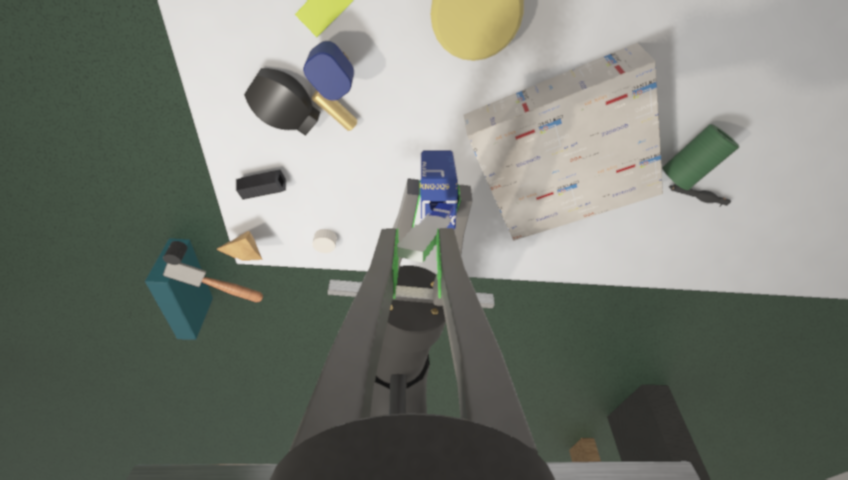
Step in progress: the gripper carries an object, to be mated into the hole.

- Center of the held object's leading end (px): (446, 207)
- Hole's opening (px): (437, 206)
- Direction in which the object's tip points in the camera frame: [0.36, -0.46, 0.81]
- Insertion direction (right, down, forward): [-0.01, -0.54, 0.84]
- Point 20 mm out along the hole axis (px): (439, 225)
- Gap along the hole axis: 6.9 mm
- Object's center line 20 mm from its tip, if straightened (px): (448, 228)
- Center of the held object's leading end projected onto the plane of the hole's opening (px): (446, 201)

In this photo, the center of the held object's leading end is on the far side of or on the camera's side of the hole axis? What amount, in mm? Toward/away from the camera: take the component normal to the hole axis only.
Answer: 2.1 mm to the camera's side

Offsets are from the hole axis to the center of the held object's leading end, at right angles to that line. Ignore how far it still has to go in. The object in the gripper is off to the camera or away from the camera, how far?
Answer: To the camera, 2.1 mm.

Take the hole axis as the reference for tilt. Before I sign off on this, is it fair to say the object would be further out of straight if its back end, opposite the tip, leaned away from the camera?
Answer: No

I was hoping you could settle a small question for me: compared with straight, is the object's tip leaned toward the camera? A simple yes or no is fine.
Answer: No

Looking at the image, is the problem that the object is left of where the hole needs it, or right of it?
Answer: It's right of it.

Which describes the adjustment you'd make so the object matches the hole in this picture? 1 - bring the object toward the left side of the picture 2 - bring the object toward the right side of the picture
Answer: 1

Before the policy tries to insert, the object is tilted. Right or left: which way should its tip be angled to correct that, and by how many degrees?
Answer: Left, 21 degrees

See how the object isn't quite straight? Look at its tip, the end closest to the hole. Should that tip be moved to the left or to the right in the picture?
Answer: Left

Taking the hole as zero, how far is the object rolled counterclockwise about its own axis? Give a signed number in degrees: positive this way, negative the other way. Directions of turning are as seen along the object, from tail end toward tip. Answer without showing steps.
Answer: 0

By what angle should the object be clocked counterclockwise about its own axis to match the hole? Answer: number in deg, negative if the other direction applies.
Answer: 0
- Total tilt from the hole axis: 22°
